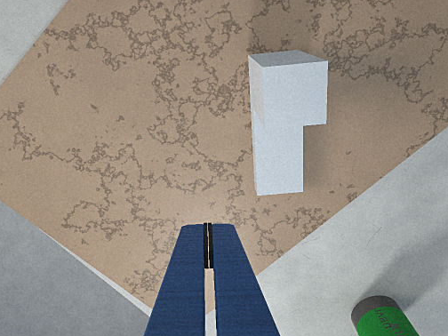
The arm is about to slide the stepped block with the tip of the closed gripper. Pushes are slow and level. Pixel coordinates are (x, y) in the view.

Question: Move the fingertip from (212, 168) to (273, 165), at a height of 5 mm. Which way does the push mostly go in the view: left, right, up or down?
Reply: right

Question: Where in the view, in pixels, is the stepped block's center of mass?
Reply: (281, 107)

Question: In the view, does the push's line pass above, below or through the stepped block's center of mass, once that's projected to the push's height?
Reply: Below it

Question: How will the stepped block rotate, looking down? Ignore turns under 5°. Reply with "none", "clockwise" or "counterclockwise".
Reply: counterclockwise
